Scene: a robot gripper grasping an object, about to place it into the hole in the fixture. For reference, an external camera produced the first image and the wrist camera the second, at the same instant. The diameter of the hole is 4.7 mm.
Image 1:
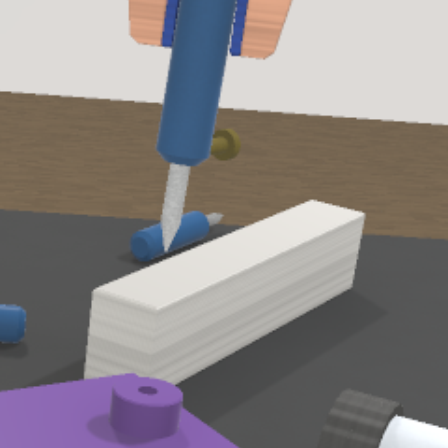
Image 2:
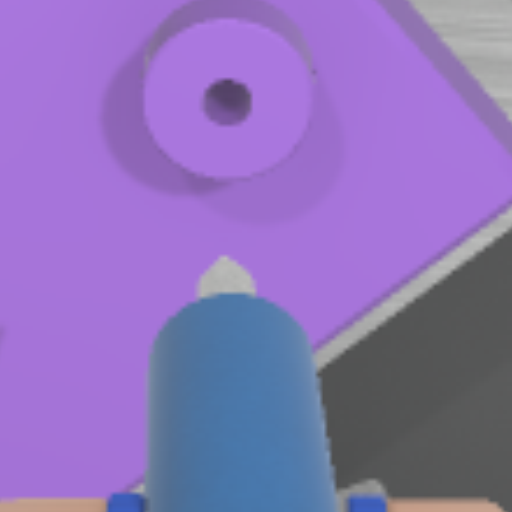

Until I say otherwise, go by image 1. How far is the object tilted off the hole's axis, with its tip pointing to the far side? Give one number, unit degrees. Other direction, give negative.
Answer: -4

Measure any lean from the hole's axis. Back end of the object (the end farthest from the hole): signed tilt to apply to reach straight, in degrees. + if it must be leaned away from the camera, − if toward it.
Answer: -4°

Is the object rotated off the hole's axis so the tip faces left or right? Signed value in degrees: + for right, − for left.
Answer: -2

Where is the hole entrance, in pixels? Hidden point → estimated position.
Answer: (147, 390)

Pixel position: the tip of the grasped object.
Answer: (165, 250)

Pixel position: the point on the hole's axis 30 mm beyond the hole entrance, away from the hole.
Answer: (163, 267)

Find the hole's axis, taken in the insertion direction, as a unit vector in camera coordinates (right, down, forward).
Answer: [-0.09, 0.91, 0.41]

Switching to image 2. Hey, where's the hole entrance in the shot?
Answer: (227, 102)

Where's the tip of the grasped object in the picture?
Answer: (224, 259)

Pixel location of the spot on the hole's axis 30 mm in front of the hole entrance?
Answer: (222, 230)

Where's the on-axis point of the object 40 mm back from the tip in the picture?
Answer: (239, 488)

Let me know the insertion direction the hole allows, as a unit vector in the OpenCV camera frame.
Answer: [-0.01, -0.59, 0.81]

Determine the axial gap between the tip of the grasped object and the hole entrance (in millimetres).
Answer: 34.2 mm

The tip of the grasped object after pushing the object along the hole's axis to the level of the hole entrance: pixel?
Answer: (228, 108)

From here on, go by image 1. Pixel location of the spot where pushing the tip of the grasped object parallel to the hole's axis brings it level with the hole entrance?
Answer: (148, 391)

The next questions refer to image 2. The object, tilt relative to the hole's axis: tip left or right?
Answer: left
